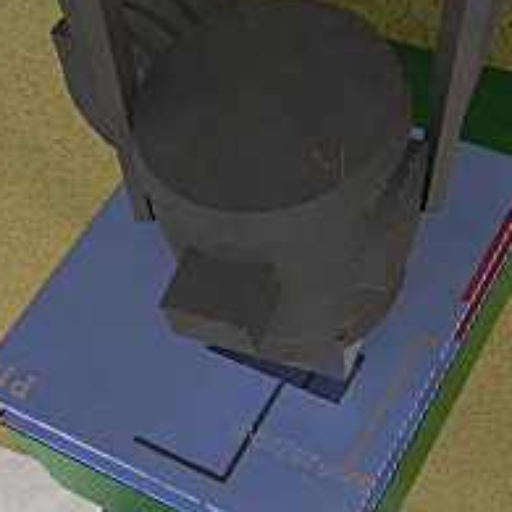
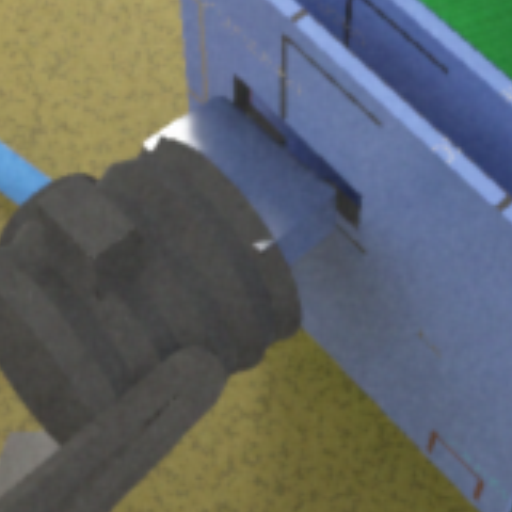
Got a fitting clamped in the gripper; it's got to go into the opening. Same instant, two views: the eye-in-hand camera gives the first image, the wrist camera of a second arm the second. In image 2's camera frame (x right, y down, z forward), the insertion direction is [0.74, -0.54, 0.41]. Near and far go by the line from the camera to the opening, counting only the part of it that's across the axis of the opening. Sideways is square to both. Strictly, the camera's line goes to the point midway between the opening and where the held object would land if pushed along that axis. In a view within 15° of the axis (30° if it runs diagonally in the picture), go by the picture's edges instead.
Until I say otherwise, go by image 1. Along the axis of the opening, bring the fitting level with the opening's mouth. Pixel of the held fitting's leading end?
[304, 314]

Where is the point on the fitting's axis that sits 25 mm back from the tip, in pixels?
[288, 228]

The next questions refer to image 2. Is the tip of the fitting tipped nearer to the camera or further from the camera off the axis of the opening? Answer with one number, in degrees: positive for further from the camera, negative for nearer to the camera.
4

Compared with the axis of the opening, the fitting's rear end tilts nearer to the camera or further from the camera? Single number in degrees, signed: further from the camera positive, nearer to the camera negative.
-4

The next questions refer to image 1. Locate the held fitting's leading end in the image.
[303, 304]

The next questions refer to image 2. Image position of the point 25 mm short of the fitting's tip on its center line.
[171, 273]

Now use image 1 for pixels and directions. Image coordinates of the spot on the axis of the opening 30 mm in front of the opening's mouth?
[294, 215]

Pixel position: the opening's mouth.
[305, 316]

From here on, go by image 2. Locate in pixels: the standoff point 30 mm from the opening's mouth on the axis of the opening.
[163, 282]

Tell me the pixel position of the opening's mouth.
[294, 178]

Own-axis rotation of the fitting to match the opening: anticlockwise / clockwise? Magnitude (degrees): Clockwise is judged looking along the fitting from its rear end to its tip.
7° clockwise

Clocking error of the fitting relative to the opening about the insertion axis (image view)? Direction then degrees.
CCW 7 deg

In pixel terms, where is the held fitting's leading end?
[280, 192]

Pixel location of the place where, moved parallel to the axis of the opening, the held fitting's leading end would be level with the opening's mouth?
[295, 180]

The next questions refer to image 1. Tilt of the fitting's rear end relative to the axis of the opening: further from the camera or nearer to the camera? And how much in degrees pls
4° nearer

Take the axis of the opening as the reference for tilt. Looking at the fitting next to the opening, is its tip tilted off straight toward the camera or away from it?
Its tip is tilted off away from the camera.

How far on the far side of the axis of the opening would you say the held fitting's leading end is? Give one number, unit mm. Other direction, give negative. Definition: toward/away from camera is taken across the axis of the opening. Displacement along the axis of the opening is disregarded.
0
